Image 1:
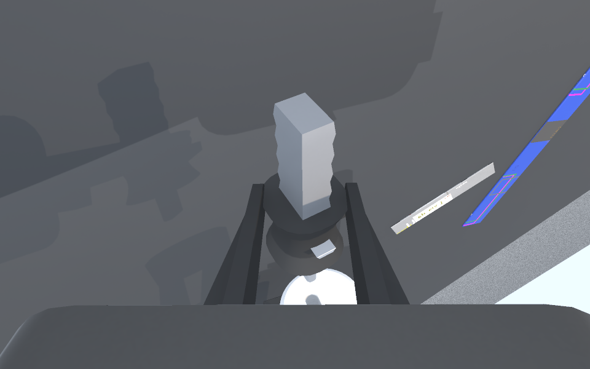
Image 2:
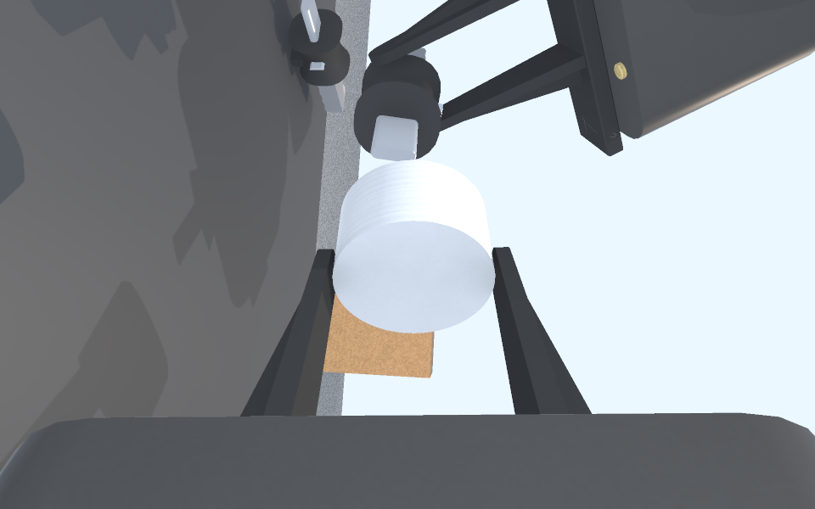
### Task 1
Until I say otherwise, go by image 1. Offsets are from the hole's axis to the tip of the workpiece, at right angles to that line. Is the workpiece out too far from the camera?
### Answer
Yes
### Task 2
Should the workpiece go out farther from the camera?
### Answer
No
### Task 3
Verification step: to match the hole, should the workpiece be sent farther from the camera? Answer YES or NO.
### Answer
NO
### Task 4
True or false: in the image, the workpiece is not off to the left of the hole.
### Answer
False
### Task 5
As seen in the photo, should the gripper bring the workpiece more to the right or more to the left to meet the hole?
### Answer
It should bring it more to the right.
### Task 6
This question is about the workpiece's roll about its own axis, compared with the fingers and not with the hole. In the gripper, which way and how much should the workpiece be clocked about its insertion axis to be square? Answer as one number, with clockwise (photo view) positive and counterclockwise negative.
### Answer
30°
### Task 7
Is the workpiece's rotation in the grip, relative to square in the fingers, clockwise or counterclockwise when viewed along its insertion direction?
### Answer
Counterclockwise
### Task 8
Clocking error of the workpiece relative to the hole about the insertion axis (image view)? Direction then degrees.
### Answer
CCW 8 deg
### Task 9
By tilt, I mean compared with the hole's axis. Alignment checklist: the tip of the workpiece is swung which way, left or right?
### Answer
left
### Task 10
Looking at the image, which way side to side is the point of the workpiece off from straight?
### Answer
Left
